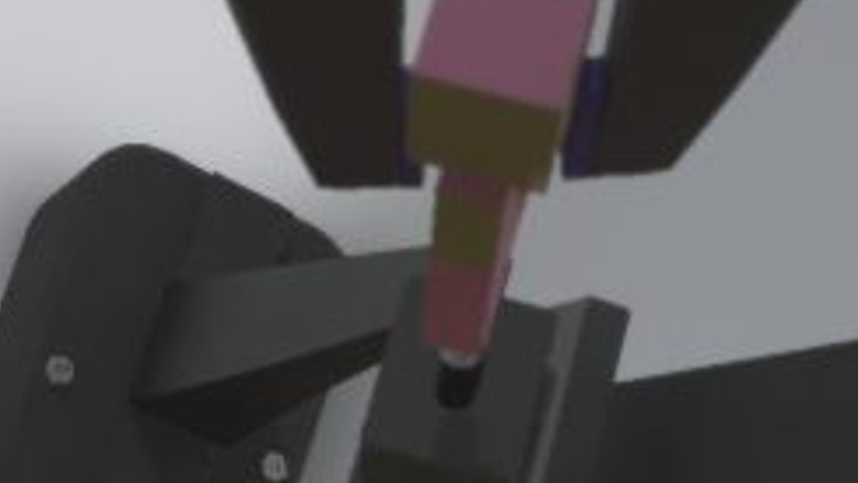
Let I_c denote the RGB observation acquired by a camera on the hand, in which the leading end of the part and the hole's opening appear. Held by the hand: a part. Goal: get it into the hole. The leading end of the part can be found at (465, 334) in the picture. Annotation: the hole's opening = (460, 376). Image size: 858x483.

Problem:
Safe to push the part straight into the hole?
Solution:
Yes. It's lined up and straight, so slide it straight in.
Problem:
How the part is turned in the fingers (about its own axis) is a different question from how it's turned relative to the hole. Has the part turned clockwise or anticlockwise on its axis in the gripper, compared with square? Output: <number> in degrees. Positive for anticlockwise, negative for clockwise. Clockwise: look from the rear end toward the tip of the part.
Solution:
-19
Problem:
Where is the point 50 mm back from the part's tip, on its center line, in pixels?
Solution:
(499, 93)
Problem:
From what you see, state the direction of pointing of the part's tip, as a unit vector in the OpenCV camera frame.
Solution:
[0.02, 0.21, 0.98]
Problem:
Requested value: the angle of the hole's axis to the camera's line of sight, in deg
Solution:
22°
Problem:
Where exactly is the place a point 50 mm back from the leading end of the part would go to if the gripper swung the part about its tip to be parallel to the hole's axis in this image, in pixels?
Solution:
(497, 95)
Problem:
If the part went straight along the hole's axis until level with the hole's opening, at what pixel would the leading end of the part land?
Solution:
(460, 375)
